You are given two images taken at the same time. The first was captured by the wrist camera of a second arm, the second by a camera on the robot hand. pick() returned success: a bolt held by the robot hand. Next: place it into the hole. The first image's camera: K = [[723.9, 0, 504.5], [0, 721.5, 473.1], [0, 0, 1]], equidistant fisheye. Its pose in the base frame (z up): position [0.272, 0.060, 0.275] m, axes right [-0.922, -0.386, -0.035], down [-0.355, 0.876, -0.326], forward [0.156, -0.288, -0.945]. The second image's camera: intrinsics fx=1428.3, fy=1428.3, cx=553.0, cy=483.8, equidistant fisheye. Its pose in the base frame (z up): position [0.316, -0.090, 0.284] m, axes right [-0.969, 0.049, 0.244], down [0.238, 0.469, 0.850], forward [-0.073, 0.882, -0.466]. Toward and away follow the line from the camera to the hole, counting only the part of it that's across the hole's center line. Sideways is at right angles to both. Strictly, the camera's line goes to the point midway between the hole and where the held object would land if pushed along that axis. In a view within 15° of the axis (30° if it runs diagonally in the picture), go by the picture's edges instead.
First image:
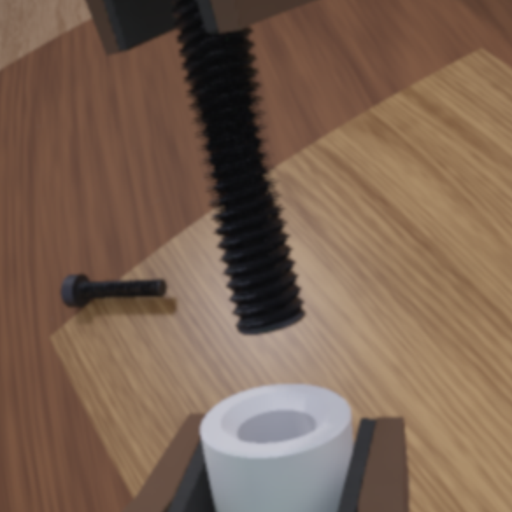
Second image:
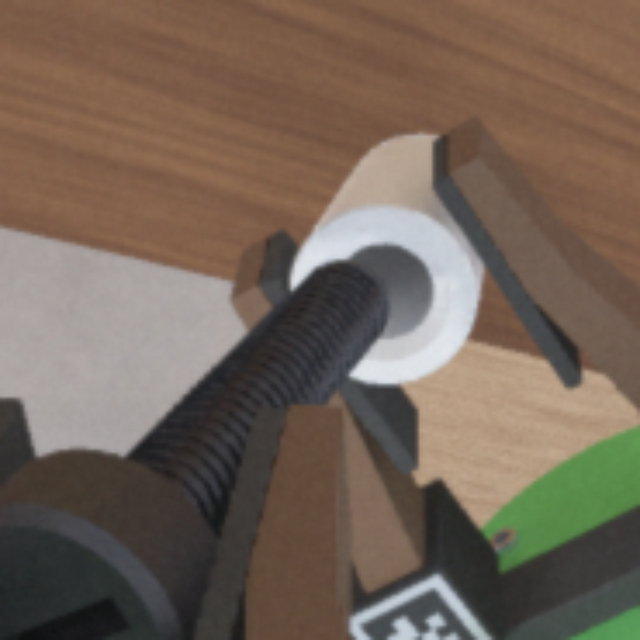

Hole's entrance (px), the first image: [275, 415]
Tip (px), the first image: [272, 323]
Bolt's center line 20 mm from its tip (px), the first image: [240, 179]
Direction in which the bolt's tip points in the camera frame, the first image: [0.12, 0.87, 0.49]
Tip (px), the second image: [346, 302]
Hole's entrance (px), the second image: [382, 296]
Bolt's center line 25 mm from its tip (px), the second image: [260, 398]
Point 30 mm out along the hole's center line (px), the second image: [342, 393]
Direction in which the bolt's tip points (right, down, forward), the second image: [0.18, -0.45, 0.88]
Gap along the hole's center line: 12.0 mm
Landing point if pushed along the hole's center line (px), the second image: [362, 270]
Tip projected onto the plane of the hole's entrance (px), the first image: [280, 403]
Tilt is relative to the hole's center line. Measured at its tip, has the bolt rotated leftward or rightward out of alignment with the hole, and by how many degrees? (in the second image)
Rightward, 8°
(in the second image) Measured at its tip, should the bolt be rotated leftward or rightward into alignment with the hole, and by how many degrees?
Leftward, 8°
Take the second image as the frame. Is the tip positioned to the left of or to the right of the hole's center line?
Left
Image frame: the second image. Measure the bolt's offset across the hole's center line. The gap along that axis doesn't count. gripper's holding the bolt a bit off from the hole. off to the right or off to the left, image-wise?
to the left
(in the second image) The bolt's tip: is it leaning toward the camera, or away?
toward
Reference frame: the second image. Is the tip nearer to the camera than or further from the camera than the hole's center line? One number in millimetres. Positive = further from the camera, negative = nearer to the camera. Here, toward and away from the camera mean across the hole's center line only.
-1.9
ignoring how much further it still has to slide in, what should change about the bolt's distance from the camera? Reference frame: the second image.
make it farther
